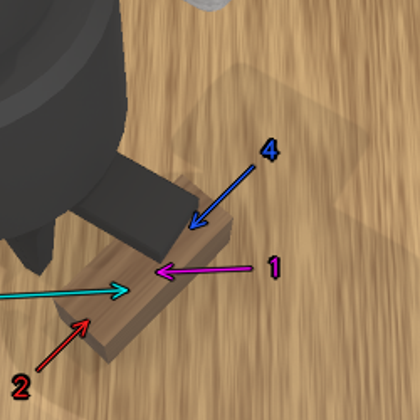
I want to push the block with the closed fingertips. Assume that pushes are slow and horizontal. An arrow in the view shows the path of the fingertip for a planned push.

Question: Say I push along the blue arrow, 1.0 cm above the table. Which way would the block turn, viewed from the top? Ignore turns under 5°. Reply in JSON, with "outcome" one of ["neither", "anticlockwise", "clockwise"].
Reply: {"outcome": "neither"}
